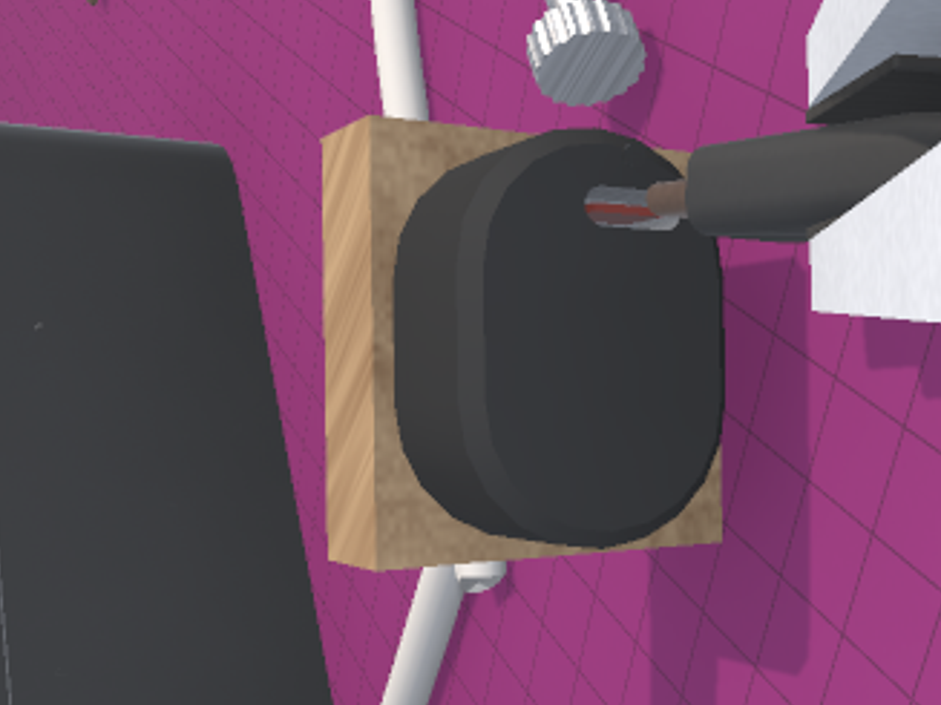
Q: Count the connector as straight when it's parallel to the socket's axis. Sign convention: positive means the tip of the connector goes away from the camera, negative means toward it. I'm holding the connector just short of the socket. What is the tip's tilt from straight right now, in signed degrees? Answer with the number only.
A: -5
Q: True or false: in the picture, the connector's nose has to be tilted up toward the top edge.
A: False
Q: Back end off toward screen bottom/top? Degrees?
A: Toward screen bottom, 4°
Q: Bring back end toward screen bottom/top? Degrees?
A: Toward screen top, 4°
